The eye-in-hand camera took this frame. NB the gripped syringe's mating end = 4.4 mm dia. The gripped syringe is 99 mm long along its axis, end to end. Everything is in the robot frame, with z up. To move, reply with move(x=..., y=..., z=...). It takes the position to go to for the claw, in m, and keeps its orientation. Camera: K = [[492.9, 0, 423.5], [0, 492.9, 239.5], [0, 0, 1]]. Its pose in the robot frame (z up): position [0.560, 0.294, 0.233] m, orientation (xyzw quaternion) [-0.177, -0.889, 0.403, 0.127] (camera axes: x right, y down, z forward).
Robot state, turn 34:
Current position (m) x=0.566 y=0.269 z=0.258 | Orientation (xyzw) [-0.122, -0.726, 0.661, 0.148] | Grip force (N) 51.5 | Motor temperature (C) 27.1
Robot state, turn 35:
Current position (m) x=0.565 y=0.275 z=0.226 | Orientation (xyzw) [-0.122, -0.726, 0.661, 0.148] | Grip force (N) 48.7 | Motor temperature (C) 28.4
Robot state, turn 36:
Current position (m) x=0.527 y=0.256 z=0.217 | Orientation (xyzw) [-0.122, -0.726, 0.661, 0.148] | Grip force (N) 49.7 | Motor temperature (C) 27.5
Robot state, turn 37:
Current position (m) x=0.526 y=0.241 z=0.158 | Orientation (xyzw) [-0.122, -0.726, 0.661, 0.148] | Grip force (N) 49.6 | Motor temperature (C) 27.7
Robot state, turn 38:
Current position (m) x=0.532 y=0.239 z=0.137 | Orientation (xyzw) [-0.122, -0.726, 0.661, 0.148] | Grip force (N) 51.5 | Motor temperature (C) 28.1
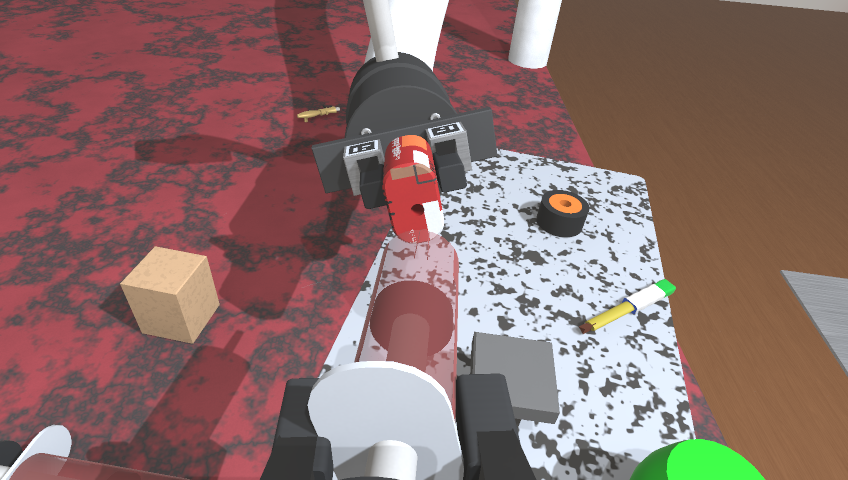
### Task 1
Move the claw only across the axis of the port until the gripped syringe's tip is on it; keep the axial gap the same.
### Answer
move(x=0.534, y=0.239, z=0.136)
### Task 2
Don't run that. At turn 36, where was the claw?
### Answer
x=0.527 y=0.256 z=0.217
